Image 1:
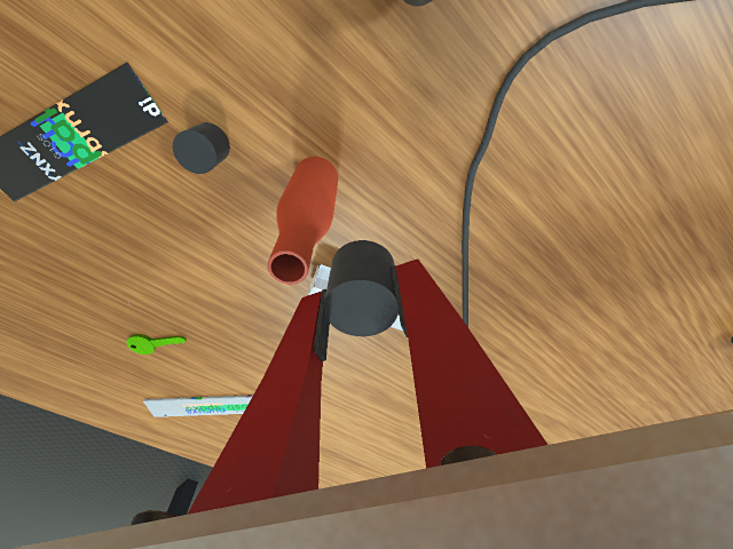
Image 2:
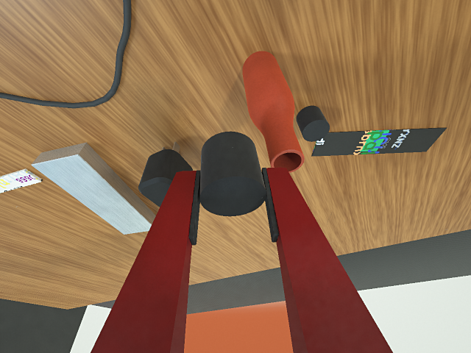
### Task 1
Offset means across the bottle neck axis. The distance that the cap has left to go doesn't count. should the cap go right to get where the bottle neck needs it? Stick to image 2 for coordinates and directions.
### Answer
yes
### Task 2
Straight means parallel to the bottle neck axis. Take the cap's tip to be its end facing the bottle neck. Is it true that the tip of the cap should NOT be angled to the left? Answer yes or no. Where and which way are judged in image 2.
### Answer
yes
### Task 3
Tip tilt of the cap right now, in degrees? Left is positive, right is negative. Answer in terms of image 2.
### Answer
+3°
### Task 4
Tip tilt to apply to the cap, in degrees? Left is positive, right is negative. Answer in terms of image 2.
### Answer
-3°
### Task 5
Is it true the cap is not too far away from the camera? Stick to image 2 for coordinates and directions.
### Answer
Yes
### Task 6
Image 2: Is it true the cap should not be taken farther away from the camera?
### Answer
No
